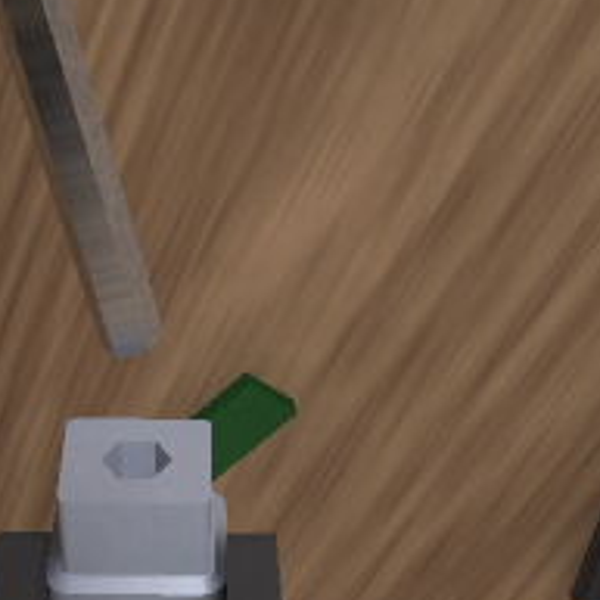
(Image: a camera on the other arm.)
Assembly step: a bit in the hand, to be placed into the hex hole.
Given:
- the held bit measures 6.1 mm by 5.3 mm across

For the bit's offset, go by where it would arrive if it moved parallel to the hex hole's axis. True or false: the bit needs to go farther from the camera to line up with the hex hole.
False
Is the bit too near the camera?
No
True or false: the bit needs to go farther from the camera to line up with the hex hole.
False
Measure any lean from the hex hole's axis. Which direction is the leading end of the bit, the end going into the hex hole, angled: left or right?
right
